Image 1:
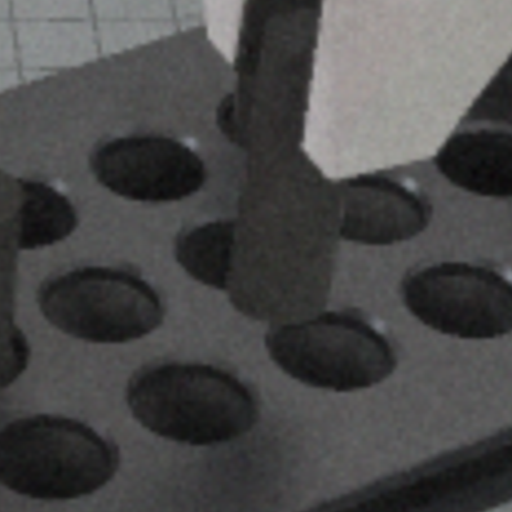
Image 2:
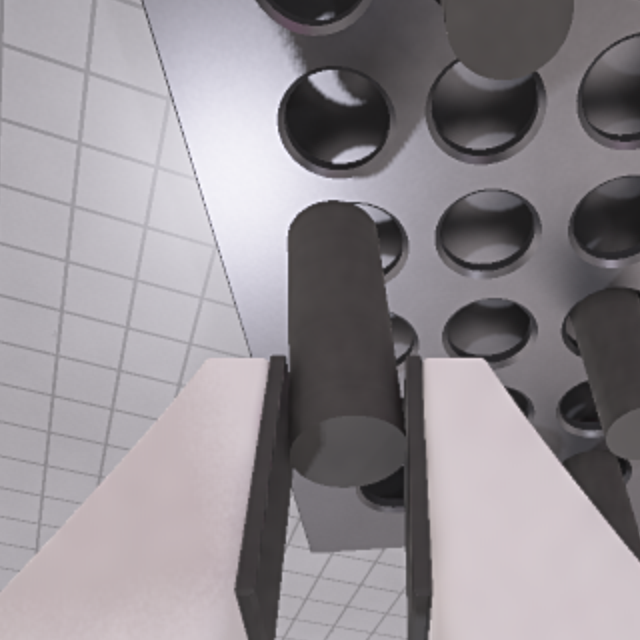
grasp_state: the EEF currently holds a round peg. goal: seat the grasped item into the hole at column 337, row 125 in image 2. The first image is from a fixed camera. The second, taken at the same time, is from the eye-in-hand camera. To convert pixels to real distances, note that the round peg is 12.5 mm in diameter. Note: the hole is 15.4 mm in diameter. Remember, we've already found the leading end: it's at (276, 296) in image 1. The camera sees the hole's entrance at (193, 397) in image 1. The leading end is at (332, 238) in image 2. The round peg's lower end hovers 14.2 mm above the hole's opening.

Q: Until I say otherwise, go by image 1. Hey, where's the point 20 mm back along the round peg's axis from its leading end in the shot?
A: (298, 159)

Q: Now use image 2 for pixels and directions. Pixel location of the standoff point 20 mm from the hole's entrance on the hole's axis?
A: (330, 198)

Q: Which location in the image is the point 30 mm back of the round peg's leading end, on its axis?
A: (345, 402)

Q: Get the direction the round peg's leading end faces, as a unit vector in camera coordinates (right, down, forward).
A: [-0.09, -0.72, 0.68]

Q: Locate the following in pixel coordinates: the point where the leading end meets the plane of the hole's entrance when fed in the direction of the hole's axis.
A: (336, 185)

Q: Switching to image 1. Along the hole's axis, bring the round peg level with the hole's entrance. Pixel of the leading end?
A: (263, 380)

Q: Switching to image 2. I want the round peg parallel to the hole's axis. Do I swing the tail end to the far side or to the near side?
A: Near side

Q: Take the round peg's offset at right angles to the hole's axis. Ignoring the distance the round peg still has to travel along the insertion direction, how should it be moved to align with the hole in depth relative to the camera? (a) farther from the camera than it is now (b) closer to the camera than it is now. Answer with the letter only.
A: b

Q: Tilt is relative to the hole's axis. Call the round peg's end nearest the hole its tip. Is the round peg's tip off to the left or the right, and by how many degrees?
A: The left, 5°

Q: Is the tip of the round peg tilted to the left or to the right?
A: The tip is tilted to the left.
